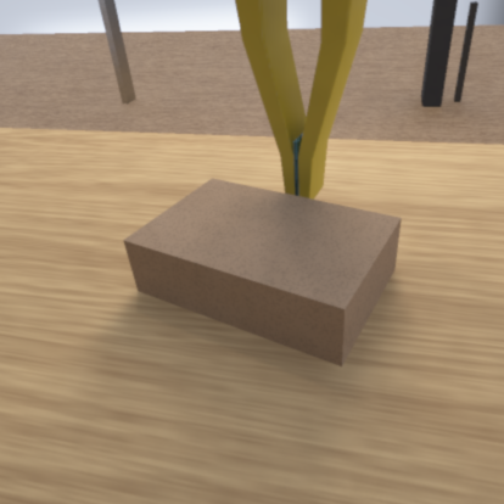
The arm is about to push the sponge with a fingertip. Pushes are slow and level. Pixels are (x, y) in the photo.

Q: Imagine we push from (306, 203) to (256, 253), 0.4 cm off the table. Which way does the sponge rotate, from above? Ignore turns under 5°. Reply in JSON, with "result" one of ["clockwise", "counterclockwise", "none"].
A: {"result": "counterclockwise"}
